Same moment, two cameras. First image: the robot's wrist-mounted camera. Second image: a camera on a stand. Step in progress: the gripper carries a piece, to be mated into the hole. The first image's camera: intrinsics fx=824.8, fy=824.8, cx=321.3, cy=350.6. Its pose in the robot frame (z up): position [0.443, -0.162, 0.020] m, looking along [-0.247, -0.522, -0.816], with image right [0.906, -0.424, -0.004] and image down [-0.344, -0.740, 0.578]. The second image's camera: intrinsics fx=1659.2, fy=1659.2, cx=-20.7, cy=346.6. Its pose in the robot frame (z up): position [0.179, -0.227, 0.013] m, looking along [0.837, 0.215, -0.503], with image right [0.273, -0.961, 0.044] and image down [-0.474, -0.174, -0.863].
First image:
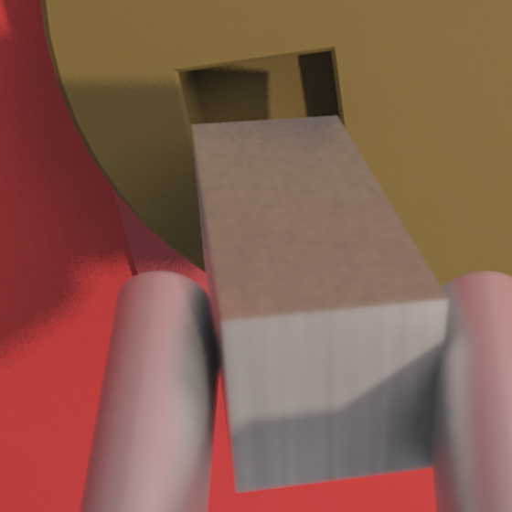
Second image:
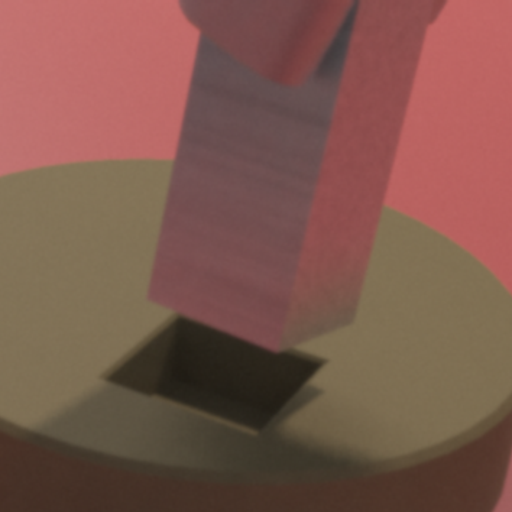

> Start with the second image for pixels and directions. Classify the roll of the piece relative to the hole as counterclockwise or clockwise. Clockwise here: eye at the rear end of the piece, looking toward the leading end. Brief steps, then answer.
Across its leading end, its midline runs from [187, 286] to [317, 337]
Matched to the hole, that would run from [182, 288] to [321, 335]
So it's rolled about 8° clockwise
Final answer: Clockwise

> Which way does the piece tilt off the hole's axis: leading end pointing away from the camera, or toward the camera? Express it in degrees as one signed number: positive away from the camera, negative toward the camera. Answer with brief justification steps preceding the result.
If it were straight, the piece would be seen about 62° from end-on
It's seen about 72° from end-on
Its rear end leans 72 - 62 = 10° away from the camera, so its leading end points toward the camera
Final answer: -10

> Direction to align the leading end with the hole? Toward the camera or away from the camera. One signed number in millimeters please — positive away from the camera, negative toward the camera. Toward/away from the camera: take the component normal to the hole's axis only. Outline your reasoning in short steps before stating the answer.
The second image: leading end at [250, 311], hole at [215, 368]
The first image: leading end at [268, 188], hole at [267, 137]
Let g be the gap along the axis, d the offset away from the second image's camera, and s the offset to the right in the second image
s ≈ 4.2 mm
In the second image it looks 9.6 mm out along the axis: 0.86 g + 0.5 d = 9.6
In the first image it looks 8.3 mm out along the axis: 0.36 g - 0.6 d + 0.71 s = 8.3
Solving: g = 12.1 mm, d = -1.6 mm
Final answer: 1.6

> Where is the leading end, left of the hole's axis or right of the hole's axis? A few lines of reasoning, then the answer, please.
Leading end at [250, 311], hole at [215, 368]
Gap along the axis ≈ 12.1 mm
Pushed straight in, it lands at [241, 377]
Its miss has a component of 26.6 px right
Scale that way ≈ 6.31 px/mm
Offset = 26.6 / 6.31 = 4.2 mm
Final answer: Right

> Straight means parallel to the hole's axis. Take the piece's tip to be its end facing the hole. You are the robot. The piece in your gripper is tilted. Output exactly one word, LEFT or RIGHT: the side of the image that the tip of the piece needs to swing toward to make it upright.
RIGHT
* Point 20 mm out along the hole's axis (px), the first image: [260, 183]
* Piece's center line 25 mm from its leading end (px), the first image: [289, 256]
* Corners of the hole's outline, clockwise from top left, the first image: [177, 73], [331, 51], [349, 195], [210, 213]
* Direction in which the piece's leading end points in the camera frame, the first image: [-0.18, -0.55, 0.81]
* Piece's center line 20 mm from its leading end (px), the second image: [278, 189]
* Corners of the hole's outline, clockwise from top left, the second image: [103, 377], [179, 312], [324, 360], [256, 432]
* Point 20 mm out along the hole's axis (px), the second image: [230, 258]
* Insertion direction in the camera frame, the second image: [-0.04, 0.86, 0.50]
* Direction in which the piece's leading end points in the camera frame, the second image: [-0.15, 0.92, 0.36]
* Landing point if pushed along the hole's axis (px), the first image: [271, 161]
